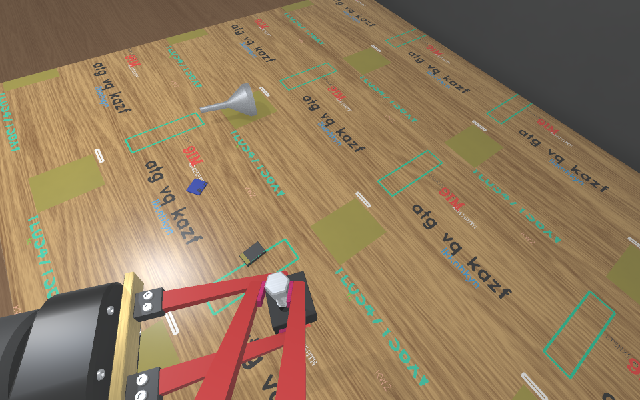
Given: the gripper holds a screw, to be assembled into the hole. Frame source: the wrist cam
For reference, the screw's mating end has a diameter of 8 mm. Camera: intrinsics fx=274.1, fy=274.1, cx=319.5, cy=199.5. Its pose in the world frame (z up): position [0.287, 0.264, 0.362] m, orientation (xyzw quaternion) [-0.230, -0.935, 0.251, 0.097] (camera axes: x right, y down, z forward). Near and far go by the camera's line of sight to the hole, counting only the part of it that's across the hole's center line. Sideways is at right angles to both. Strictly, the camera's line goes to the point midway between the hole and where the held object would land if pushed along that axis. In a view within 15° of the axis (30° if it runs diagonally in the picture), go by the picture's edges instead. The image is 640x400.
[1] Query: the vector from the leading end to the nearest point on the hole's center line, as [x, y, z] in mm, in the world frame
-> [-0.7, -1.1, -0.2]

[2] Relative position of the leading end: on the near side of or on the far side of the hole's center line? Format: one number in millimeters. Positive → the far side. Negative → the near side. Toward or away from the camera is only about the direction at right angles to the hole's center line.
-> -1

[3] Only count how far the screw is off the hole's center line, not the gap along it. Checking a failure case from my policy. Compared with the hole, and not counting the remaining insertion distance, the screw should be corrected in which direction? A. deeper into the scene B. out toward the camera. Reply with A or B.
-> A

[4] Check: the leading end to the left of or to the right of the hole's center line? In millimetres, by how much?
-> Left, 1 mm

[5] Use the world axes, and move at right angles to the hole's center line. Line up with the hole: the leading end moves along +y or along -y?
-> -y

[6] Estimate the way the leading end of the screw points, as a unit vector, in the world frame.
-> [0.00, 0.16, -0.99]
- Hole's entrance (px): (285, 305)
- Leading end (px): (283, 301)
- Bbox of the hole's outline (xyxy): [278, 298, 291, 312]
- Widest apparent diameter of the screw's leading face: 13 px
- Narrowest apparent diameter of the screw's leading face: 11 px
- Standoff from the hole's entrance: 12 mm
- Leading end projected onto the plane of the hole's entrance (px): (285, 307)
